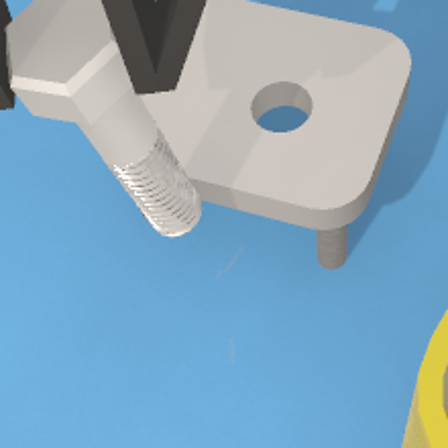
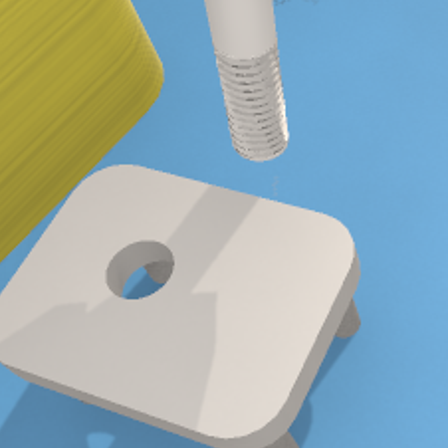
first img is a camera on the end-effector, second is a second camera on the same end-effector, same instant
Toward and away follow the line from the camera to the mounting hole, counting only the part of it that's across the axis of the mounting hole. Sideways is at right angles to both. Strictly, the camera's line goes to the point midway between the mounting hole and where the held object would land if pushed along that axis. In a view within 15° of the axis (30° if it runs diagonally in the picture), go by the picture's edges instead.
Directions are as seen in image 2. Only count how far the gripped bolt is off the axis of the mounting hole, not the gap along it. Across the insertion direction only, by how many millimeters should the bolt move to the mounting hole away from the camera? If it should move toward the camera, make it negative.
-9 mm
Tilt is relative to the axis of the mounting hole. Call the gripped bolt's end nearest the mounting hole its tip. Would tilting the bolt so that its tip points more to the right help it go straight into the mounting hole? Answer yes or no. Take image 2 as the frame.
yes
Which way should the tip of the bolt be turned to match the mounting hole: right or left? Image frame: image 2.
Right
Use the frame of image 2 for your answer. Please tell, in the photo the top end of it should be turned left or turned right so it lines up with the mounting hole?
left
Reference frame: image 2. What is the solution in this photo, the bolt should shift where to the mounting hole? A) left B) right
A
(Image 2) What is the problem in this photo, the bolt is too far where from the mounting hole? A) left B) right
B
